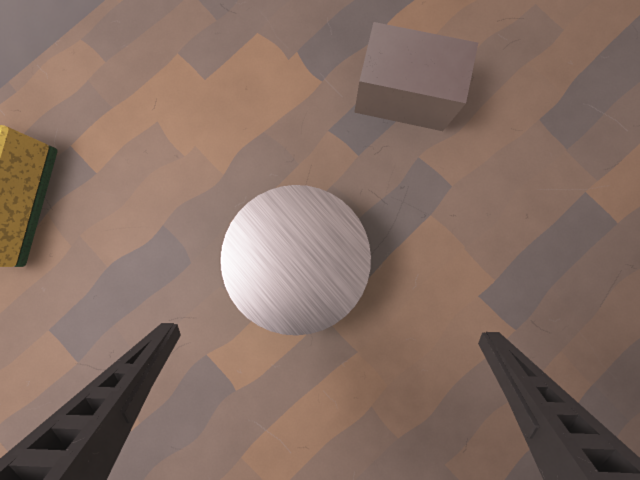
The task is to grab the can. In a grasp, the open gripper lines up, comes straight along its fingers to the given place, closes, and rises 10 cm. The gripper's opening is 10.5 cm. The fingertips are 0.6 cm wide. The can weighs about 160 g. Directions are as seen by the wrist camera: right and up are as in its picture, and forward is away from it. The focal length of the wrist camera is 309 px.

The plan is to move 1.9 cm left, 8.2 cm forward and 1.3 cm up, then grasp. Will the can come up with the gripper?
Yes.

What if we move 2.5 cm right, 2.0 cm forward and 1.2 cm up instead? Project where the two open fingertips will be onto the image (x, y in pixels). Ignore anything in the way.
[261, 286] and [516, 292]

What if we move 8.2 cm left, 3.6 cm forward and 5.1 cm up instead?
[40, 199] and [261, 202]

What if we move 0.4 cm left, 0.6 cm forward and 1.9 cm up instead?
[176, 273] and [458, 279]

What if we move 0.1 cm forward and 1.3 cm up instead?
[181, 290] and [478, 298]

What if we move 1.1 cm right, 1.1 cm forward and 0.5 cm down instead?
[220, 333] and [494, 340]

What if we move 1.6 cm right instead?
[225, 329] and [526, 337]

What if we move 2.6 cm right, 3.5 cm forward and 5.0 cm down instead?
[268, 415] and [496, 423]
